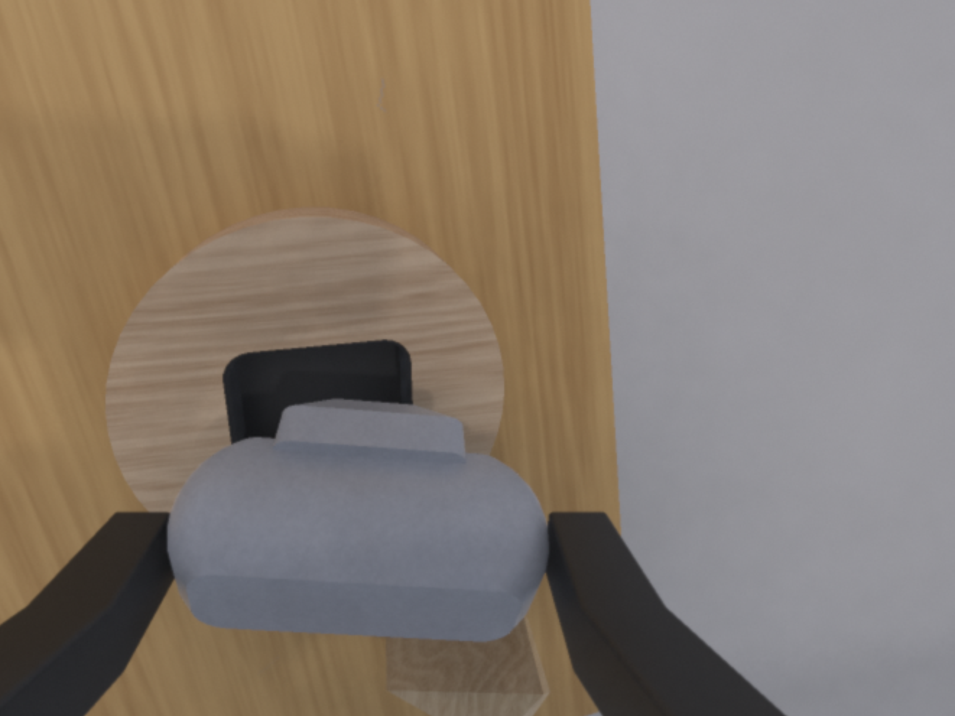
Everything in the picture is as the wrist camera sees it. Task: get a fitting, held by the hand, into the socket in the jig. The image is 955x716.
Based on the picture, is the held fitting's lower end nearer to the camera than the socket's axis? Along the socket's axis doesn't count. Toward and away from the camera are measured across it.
no
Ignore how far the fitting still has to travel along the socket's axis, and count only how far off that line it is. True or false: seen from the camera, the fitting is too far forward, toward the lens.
False
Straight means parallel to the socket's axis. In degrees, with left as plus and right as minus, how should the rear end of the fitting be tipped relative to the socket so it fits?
-10.7°
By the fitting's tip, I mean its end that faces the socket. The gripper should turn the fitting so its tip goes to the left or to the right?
So the tip goes to the left.
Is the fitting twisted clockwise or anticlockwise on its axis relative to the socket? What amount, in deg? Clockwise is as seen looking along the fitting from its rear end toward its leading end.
6.4 degrees clockwise
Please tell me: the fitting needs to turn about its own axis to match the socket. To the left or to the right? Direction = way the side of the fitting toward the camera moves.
left
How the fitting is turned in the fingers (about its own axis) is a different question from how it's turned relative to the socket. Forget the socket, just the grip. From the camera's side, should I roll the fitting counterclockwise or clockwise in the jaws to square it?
counterclockwise
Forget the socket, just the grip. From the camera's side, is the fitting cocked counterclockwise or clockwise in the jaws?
clockwise
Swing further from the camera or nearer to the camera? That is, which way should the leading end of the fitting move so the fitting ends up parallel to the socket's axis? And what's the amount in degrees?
18.3 degrees further
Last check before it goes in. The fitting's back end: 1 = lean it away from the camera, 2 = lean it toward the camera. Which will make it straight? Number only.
2
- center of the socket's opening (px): (322, 408)
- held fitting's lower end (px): (373, 424)
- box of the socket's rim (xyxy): [225, 341, 410, 474]
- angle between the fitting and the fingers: 17.5 degrees
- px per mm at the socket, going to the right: 5.0
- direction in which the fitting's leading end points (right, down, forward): [0.00, -0.55, 0.84]
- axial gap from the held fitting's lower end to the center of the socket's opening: 7 mm
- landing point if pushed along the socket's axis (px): (370, 405)
